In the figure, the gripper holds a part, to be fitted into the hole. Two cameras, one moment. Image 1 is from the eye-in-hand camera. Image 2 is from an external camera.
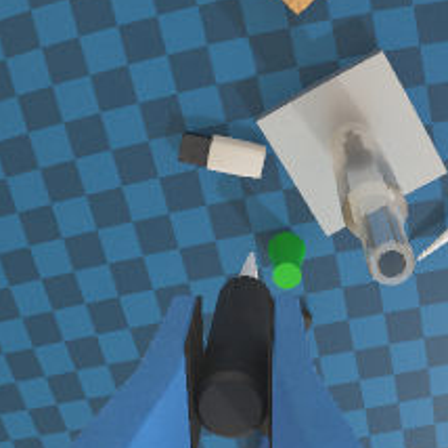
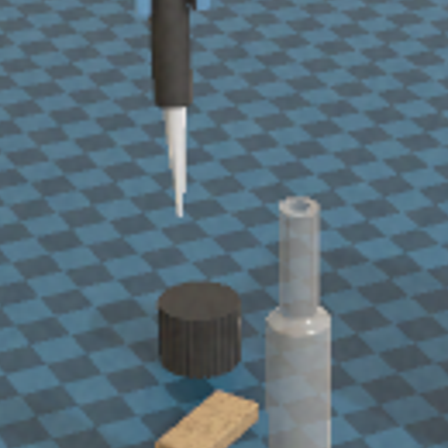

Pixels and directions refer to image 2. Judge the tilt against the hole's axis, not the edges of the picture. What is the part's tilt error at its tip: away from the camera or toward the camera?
The tip is off by 7° toward the camera.
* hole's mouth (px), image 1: (391, 264)
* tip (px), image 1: (251, 255)
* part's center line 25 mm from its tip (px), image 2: (175, 136)
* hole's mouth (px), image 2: (298, 205)
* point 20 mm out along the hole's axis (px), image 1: (402, 298)
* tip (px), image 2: (180, 215)
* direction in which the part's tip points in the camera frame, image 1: [0.00, -0.40, 0.92]
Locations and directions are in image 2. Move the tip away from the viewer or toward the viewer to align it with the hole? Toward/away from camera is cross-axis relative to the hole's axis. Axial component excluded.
away
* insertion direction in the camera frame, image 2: [-0.01, 0.87, 0.49]
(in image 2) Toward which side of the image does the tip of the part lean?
Right
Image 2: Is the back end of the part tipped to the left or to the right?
left
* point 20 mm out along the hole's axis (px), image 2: (298, 146)
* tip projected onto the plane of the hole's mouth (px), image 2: (180, 216)
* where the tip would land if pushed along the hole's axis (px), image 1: (251, 254)
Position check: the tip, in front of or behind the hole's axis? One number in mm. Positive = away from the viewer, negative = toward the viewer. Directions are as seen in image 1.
-7.0
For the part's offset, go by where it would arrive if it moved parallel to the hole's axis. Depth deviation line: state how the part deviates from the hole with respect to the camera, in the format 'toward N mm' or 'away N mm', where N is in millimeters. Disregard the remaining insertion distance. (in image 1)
toward 7.0 mm
